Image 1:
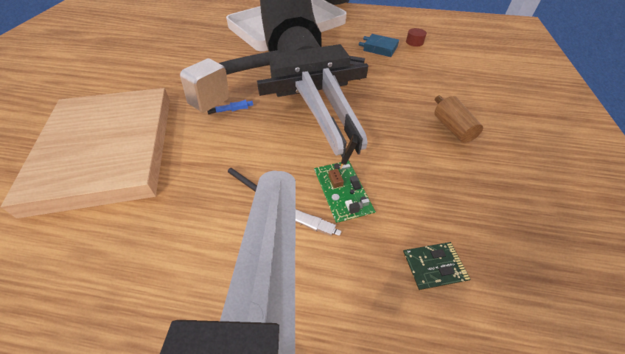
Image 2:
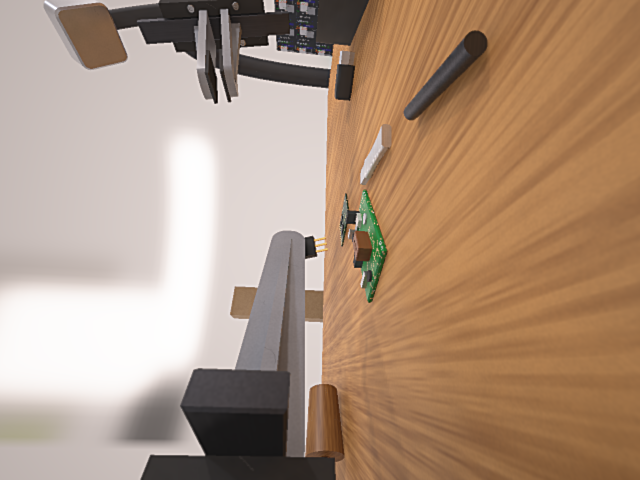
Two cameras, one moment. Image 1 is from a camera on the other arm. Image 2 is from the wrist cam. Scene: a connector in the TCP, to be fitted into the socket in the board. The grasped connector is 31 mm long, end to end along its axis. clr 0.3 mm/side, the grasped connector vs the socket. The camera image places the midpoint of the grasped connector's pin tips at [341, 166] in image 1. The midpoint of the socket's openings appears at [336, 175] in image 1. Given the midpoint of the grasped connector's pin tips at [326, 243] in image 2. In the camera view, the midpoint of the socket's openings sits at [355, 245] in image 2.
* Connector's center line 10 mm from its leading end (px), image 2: [309, 247]
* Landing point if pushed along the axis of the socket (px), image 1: [339, 177]
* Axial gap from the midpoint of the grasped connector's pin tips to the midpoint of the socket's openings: 16 mm
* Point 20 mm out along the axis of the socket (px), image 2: [319, 243]
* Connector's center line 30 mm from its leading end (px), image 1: [355, 139]
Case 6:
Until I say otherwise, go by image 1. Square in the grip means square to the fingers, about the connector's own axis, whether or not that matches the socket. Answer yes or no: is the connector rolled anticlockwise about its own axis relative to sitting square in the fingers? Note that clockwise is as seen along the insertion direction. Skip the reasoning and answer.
No
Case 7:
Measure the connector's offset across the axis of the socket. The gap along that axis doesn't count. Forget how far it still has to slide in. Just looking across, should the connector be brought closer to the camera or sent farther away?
farther away
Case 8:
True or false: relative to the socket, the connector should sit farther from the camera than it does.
True
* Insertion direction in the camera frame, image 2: [1.00, 0.06, 0.06]
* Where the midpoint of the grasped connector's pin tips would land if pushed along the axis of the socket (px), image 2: [353, 245]
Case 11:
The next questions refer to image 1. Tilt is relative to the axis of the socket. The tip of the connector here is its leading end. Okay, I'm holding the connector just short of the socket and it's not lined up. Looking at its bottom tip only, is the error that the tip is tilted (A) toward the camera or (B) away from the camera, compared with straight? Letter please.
A
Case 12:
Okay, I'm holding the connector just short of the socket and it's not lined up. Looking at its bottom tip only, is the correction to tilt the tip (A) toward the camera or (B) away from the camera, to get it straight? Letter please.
B
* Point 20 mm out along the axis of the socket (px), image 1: [337, 160]
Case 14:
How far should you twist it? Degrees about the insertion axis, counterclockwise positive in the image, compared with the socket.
+30
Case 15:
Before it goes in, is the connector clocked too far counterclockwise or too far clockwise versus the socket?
clockwise
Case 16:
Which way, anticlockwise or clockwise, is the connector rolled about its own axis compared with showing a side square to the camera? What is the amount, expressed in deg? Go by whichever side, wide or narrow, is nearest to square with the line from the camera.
Unclear from this view: probably between 20 degrees clockwise and 15 degrees anticlockwise. A closer look or another angle would help.
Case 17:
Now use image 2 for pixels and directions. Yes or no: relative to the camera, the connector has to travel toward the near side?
Yes
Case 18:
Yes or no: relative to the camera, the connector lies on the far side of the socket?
Yes
